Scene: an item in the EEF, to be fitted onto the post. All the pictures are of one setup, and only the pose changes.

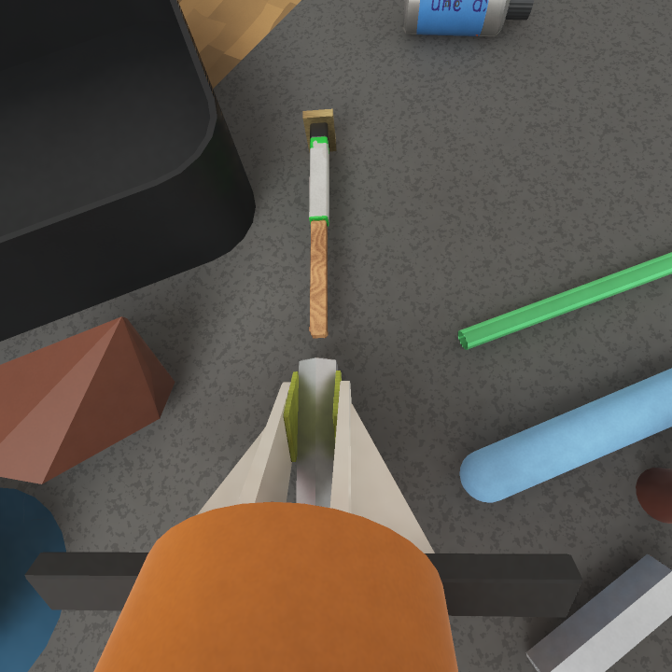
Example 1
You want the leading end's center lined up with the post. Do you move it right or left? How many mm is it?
0.0 mm

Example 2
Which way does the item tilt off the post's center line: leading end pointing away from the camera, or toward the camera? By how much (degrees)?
0°

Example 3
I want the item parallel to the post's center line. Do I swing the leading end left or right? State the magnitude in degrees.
0°

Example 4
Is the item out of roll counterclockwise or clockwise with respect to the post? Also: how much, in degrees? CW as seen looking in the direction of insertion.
0°

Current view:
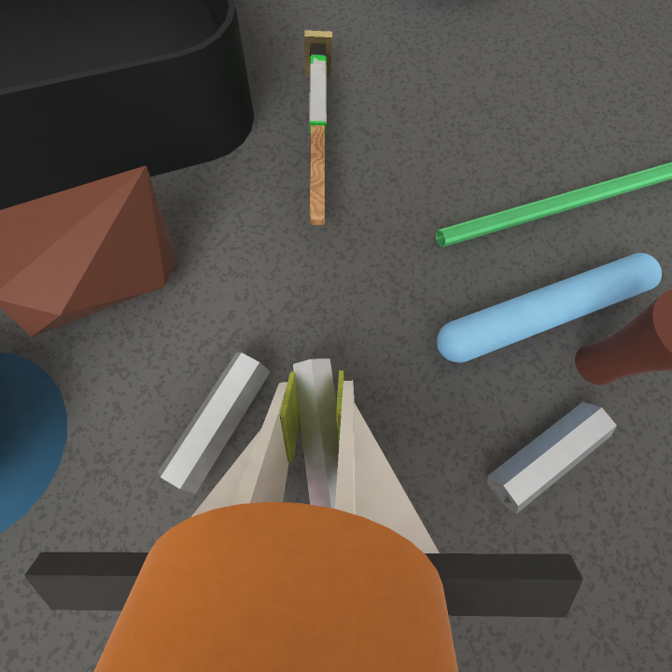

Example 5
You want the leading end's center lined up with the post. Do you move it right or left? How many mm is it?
1.7 mm right

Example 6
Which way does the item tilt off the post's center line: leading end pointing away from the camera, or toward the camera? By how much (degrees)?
2° toward

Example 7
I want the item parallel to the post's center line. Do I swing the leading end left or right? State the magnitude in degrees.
8° right

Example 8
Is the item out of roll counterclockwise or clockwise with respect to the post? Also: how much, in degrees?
3° counterclockwise

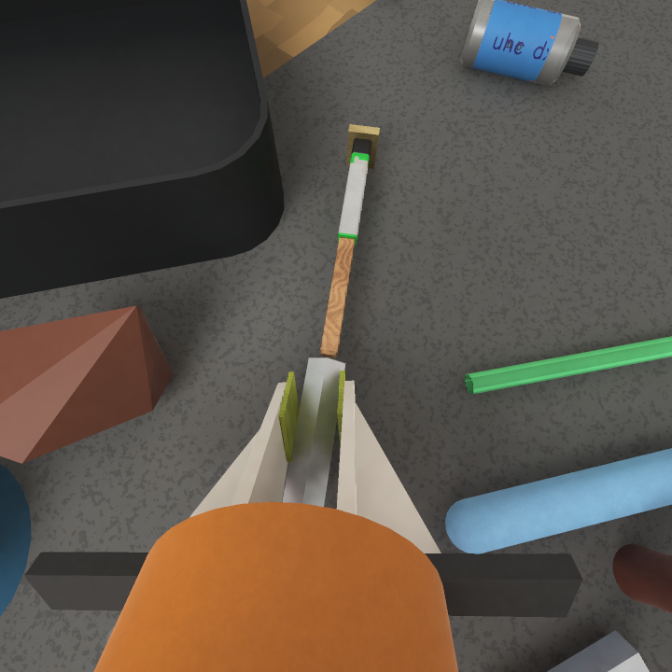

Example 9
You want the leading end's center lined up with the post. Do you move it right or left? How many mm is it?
0.0 mm

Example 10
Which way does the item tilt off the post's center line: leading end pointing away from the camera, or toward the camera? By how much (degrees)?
0°

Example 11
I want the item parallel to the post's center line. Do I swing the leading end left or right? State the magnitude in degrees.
0°

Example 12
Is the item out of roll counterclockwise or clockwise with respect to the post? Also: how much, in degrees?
0°
